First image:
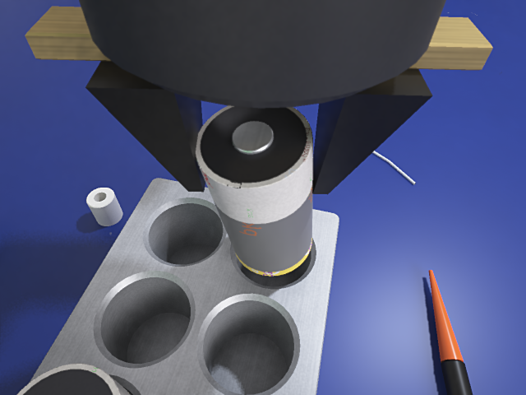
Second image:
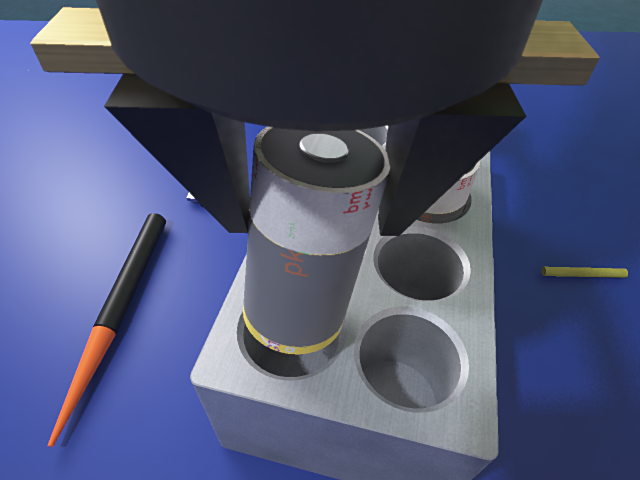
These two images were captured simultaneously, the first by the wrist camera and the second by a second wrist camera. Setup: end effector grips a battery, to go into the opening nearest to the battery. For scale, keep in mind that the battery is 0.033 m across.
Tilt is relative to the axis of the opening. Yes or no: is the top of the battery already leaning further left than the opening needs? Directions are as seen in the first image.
yes
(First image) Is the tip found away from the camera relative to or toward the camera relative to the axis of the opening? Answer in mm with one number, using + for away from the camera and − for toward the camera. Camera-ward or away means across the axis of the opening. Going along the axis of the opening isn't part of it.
-0.7
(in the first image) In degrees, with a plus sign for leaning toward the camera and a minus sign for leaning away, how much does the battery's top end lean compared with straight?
+7.2°
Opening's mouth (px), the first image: (273, 249)
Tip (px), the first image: (272, 238)
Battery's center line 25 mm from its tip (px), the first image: (266, 207)
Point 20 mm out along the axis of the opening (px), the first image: (275, 222)
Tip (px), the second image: (293, 311)
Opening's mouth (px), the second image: (292, 327)
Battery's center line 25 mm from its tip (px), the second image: (303, 257)
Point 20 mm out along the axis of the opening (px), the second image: (290, 294)
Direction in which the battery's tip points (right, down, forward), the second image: [-0.16, 0.74, 0.65]
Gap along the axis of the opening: 9.3 mm
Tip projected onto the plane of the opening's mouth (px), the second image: (294, 326)
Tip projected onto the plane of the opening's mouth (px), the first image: (271, 250)
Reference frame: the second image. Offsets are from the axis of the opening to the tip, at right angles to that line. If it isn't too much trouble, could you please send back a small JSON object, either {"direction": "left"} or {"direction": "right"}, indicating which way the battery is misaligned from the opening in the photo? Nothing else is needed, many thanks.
{"direction": "right"}
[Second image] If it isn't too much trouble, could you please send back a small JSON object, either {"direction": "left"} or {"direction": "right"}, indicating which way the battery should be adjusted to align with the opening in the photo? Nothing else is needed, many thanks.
{"direction": "left"}
